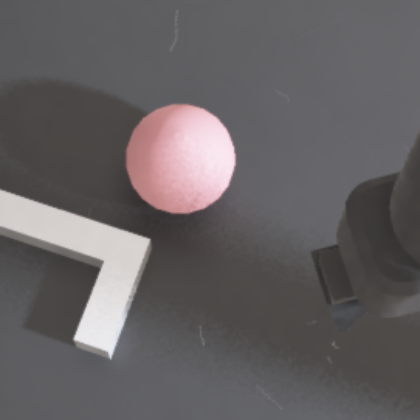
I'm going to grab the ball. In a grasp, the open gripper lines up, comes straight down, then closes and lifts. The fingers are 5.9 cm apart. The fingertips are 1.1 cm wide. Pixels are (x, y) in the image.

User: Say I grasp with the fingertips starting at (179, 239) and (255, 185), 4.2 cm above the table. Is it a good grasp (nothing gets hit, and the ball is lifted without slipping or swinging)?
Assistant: No
